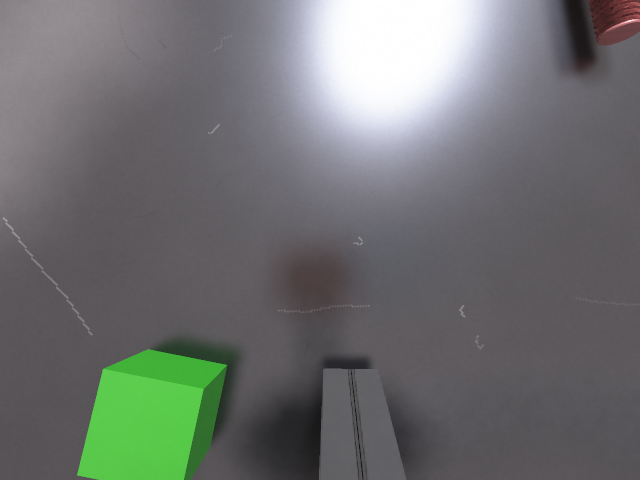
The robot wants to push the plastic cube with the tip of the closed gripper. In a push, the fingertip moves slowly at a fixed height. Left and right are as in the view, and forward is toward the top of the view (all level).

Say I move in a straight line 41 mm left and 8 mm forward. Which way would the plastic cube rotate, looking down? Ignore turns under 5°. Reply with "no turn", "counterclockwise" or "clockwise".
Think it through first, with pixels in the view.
The push goes from [349, 390] to [202, 362].
In the view, it goes mostly left.
The center of mass is at [162, 412]. Projected to the push's height, it's at [173, 403].
The push's line passes above the center of mass.
Pushing left, above the center of mass, turns it counterclockwise.
Answer: counterclockwise
